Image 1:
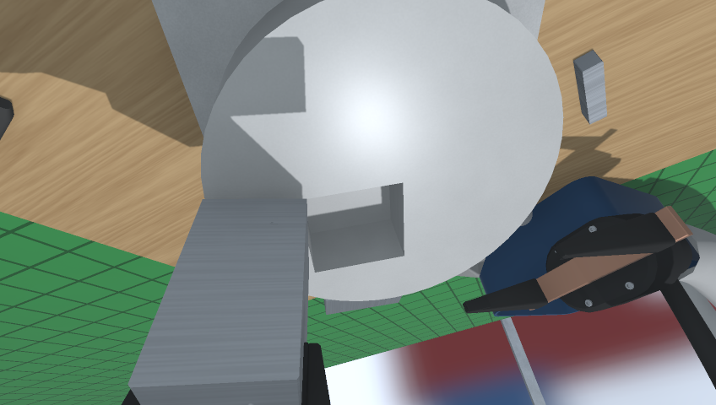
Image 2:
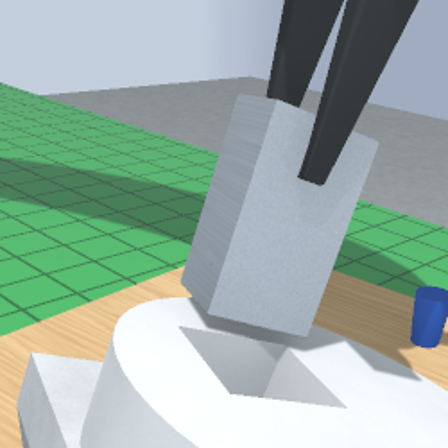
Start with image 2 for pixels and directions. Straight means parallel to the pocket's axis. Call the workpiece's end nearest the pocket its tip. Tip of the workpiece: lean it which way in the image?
Left

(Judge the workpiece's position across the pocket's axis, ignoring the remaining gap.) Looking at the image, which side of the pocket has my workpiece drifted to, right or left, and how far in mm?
Left, 14 mm

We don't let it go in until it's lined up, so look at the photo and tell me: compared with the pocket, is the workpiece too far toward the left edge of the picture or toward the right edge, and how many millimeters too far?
Toward the left edge, 14 mm

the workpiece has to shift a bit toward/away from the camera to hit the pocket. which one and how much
toward, 39 mm

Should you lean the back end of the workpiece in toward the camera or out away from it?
toward

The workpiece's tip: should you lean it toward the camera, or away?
away

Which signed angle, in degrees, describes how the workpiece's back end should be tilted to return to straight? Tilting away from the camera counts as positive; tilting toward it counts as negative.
-4°
